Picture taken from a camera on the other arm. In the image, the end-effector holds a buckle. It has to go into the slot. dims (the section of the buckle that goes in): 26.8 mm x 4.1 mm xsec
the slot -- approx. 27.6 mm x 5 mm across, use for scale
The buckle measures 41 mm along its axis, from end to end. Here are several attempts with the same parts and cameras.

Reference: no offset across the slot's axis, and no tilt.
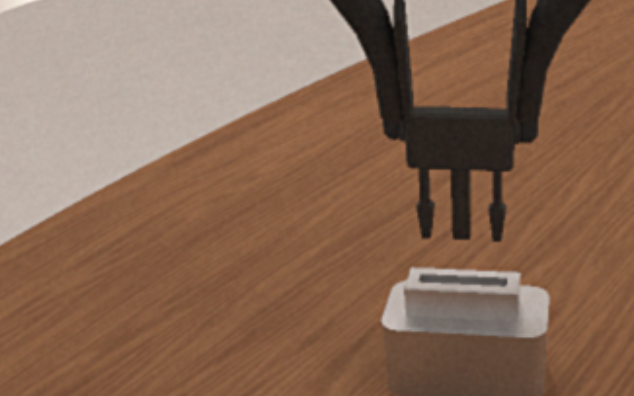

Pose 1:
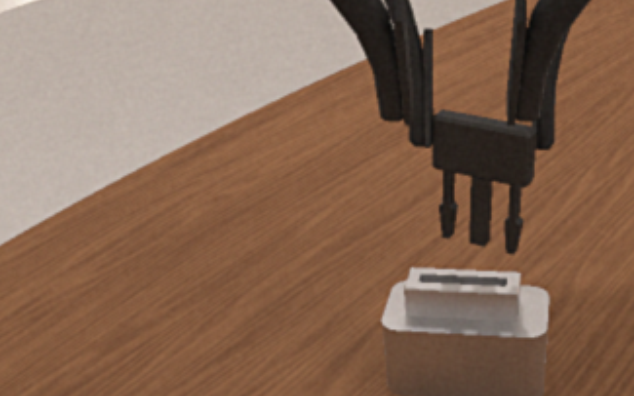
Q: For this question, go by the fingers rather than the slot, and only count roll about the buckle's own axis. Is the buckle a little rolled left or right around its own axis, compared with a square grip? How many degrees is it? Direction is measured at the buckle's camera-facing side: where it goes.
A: Left, 17°

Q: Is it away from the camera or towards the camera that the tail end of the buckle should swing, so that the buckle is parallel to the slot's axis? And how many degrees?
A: Away, 1°

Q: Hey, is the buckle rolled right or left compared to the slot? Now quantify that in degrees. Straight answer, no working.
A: Left, 17°

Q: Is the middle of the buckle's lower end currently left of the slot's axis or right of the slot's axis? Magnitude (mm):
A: Right, 5 mm
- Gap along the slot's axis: 11 mm

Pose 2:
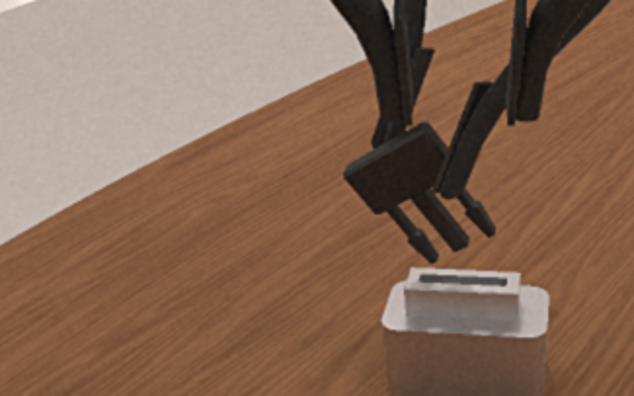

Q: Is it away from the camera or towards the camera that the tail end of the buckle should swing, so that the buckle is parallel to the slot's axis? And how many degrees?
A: Away, 2°

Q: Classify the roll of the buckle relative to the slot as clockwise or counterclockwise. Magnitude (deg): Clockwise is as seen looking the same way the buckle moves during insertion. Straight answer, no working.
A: Clockwise, 3°

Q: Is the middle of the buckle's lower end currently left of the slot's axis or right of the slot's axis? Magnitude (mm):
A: 0 mm
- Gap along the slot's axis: 11 mm

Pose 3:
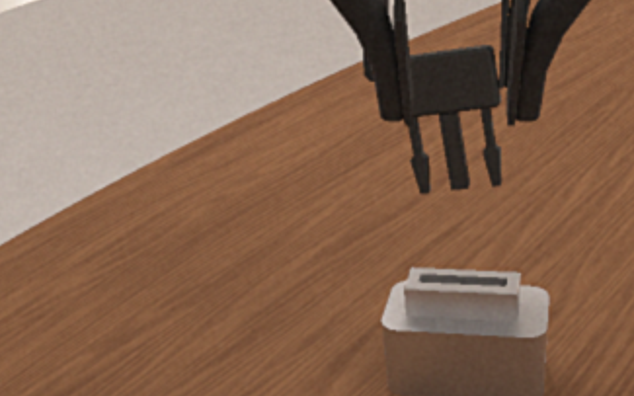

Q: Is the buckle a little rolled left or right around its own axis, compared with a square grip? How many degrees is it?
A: Left, 1°

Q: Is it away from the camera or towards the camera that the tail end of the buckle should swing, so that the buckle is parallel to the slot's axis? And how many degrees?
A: Towards, 8°

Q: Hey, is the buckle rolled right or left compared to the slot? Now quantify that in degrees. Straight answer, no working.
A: 0°
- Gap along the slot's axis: 31 mm

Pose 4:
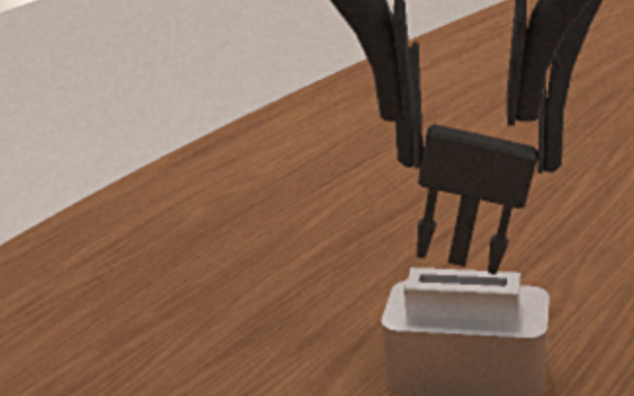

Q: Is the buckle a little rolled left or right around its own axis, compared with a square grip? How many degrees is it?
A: Left, 1°

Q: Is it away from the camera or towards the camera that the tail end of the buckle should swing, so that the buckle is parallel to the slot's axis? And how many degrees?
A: Away, 2°

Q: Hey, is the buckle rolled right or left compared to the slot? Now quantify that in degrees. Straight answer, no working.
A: Left, 1°

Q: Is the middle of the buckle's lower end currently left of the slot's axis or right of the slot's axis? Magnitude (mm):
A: Left, 2 mm
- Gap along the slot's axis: 11 mm

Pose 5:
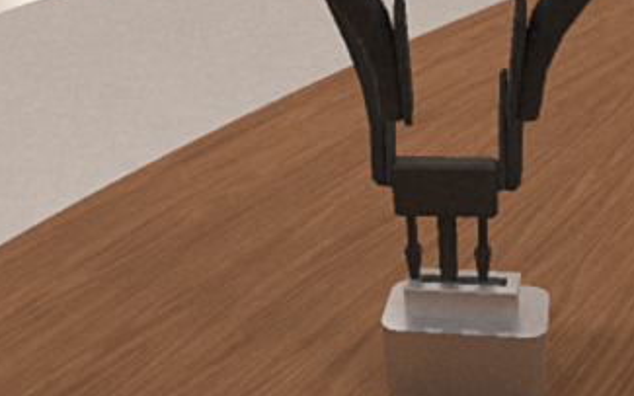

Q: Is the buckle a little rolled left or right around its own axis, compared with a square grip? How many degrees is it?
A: Right, 3°

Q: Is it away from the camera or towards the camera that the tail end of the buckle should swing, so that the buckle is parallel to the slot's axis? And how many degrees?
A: Away, 3°

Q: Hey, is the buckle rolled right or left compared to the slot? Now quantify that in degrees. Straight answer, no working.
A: Right, 2°

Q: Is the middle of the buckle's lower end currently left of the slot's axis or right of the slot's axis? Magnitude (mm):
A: Left, 4 mm
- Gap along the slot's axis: 0 mm
